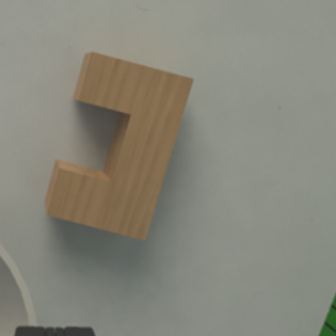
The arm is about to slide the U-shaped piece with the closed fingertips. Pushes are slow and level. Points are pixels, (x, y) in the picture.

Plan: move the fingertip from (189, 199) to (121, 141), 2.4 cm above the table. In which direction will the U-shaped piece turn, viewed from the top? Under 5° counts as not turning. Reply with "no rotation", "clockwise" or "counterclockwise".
no rotation
